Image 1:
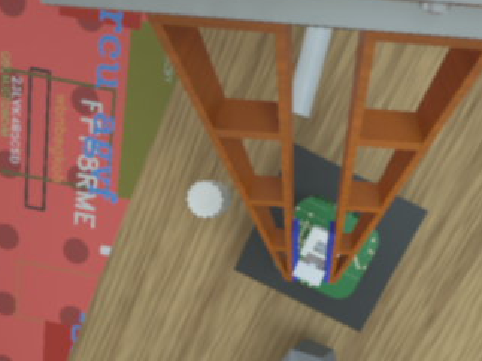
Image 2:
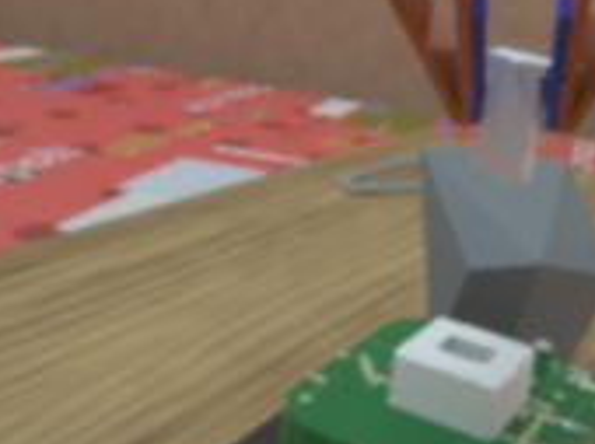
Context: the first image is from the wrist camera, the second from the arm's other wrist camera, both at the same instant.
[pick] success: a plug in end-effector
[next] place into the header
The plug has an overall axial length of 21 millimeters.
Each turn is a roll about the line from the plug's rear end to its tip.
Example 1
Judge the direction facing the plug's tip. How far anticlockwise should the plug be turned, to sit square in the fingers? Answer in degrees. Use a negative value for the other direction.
-21
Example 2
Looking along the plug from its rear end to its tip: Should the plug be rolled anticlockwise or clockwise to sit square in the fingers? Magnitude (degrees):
Anticlockwise, 21 degrees
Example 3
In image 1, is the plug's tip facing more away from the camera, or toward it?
Away
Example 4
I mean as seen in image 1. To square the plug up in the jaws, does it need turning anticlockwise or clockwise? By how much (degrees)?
Anticlockwise, 21 degrees
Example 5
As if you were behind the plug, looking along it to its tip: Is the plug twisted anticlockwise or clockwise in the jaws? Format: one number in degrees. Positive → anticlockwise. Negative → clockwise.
-21
